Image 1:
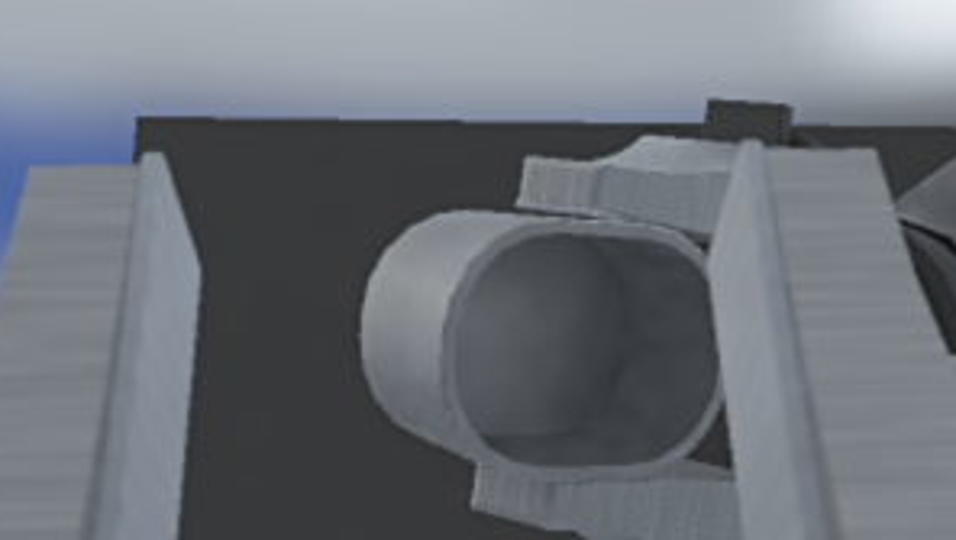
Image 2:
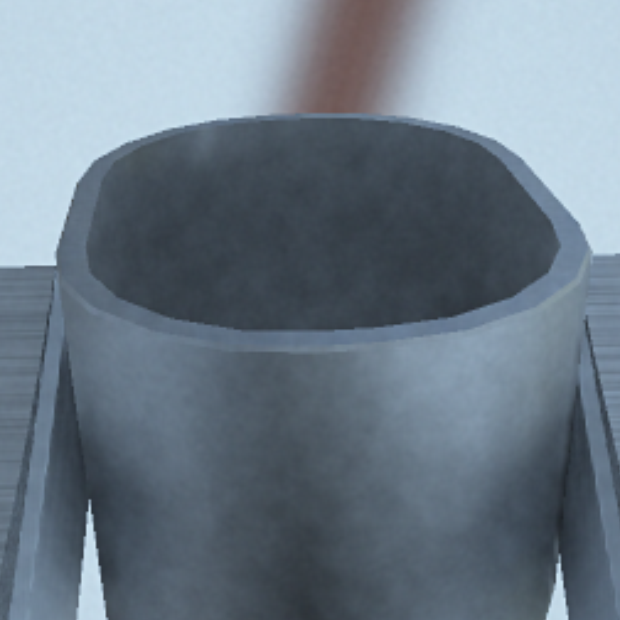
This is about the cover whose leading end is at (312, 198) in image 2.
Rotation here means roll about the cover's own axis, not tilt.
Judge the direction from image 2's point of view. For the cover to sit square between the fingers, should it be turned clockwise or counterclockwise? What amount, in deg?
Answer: 5 degrees clockwise
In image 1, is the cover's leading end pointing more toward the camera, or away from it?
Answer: Toward
